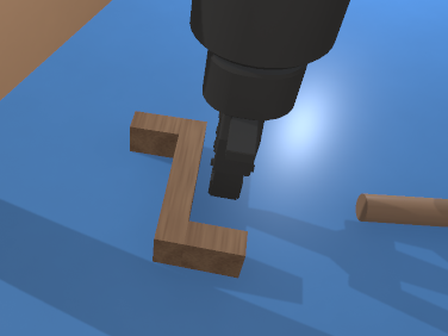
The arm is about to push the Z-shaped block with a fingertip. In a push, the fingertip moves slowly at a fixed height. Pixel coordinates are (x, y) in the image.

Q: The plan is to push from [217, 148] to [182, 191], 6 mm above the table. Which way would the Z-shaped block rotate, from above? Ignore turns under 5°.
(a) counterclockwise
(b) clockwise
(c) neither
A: a
